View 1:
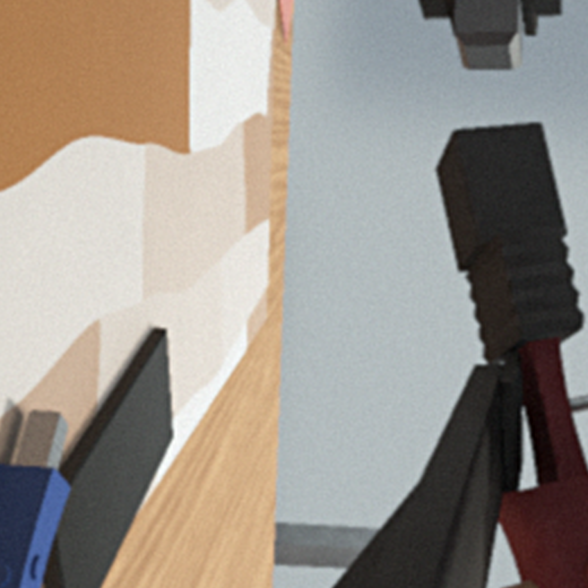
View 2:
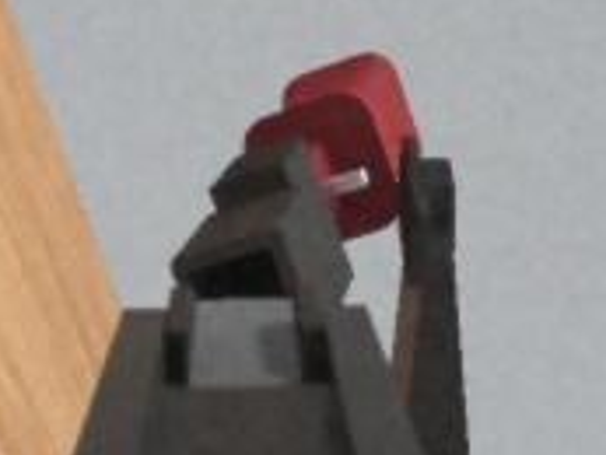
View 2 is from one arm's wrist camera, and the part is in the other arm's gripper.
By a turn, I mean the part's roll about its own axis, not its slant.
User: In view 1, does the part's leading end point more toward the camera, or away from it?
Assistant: away

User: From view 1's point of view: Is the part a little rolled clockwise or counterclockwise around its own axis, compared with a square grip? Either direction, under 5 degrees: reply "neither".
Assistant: clockwise

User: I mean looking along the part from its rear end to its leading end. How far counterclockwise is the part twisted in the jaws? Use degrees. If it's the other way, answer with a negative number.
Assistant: -21

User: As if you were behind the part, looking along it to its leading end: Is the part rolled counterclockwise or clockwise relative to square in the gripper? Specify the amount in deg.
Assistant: 21 degrees clockwise

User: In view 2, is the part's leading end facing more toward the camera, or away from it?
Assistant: toward

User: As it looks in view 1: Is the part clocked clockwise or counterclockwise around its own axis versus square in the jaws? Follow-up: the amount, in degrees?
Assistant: 21 degrees clockwise
